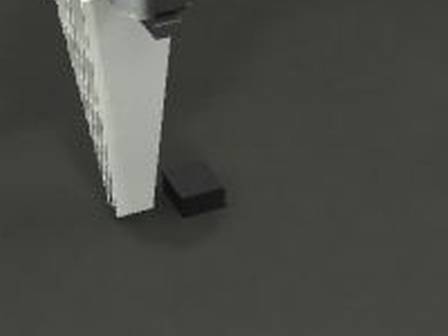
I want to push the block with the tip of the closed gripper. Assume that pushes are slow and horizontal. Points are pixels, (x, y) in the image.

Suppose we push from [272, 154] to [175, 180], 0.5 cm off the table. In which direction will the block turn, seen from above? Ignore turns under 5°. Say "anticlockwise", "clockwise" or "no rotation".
anticlockwise
